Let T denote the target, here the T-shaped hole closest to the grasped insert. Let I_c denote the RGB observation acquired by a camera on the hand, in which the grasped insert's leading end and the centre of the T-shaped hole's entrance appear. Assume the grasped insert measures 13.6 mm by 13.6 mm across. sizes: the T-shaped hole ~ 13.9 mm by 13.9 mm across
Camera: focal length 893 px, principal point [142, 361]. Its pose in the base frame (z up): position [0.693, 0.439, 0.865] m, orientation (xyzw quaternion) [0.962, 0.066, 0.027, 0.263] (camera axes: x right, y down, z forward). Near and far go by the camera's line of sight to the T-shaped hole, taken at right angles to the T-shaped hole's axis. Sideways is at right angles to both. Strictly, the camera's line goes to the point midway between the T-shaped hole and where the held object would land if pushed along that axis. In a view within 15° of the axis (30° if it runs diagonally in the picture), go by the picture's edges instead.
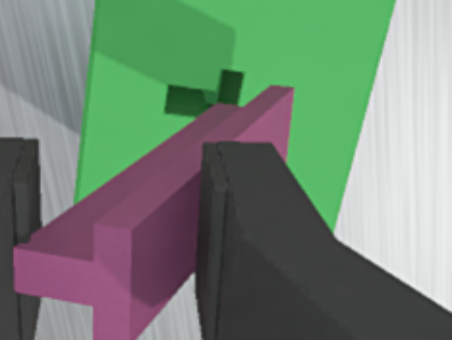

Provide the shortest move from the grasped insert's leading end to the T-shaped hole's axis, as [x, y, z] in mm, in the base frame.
[-8.0, -1.5, 0.0]
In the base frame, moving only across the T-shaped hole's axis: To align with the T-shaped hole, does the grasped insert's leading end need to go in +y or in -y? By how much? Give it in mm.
1.5 mm -y
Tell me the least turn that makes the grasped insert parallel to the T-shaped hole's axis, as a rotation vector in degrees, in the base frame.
[-1, 22, 0]
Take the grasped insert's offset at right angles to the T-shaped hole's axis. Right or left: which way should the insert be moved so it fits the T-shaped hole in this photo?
left
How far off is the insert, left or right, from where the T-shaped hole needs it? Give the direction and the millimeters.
7.6 mm right
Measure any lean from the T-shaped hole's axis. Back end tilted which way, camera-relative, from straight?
Toward the camera.
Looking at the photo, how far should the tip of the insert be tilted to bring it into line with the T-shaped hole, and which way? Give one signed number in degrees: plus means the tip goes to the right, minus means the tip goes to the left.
-19.1°
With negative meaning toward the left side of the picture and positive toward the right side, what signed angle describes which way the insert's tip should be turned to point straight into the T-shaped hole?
-19.1°
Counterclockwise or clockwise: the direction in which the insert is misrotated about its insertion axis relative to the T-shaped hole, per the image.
counterclockwise
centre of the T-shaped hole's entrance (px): [201, 104]
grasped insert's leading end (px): [252, 122]
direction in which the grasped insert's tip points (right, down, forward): [0.35, -0.44, 0.82]
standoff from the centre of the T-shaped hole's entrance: 13.5 mm
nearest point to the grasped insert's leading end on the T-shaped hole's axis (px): [207, 124]
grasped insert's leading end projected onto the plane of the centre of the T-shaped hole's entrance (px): [244, 102]
